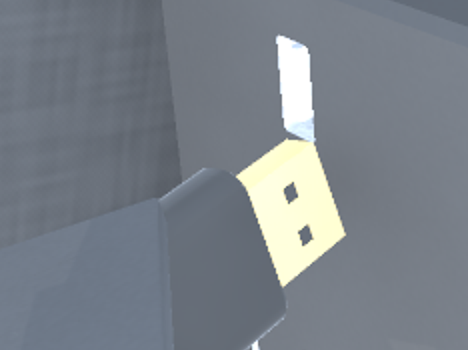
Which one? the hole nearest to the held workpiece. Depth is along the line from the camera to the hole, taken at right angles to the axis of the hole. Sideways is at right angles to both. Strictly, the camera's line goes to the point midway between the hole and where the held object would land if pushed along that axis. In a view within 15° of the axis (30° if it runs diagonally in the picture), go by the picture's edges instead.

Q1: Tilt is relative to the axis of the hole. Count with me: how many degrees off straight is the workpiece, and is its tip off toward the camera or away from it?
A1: 2 degrees, away from the camera.
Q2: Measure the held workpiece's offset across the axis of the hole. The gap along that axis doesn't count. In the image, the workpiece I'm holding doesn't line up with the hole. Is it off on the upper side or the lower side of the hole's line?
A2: lower
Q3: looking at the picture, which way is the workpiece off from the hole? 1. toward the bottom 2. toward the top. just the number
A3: 1
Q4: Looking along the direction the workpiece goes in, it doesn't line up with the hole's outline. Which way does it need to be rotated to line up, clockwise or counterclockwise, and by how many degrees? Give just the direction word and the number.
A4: clockwise 15
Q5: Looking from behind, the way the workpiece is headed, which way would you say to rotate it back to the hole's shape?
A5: Clockwise.
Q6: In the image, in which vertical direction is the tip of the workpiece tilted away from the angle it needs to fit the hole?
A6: Up
